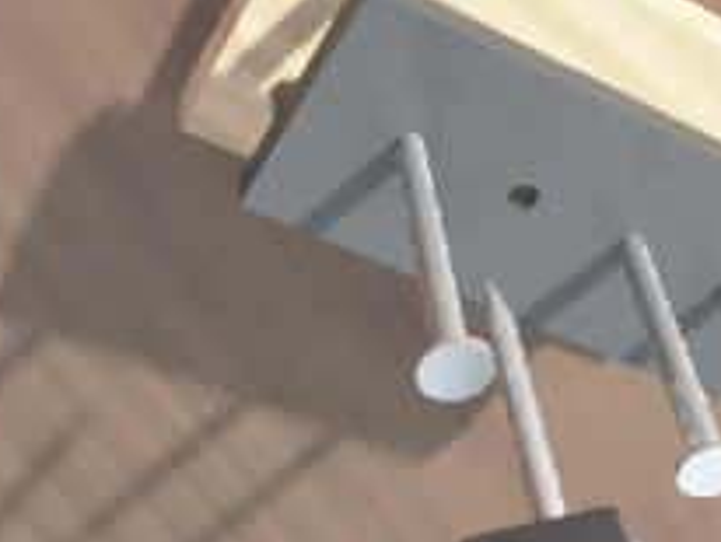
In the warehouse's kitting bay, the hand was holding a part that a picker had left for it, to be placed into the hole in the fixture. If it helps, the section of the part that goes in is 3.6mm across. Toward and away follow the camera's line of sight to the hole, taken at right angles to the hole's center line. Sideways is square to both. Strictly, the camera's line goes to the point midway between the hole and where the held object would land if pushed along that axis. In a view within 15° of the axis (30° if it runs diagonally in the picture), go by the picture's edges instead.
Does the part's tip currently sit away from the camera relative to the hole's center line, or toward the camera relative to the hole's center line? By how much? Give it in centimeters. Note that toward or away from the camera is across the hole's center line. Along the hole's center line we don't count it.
0.2 cm away

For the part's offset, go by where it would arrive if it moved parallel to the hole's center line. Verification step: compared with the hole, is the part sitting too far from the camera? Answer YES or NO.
YES

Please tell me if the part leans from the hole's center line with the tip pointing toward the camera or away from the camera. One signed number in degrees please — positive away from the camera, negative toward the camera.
-17.4

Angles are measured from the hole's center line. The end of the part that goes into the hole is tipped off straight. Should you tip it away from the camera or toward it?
away
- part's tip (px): (487, 282)
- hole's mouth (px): (522, 197)
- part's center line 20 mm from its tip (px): (524, 421)
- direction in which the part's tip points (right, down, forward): [-0.12, -0.90, 0.41]
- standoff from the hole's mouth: 1.1 cm
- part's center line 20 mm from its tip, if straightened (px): (515, 392)
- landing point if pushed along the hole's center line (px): (473, 227)
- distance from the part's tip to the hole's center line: 0.7 cm
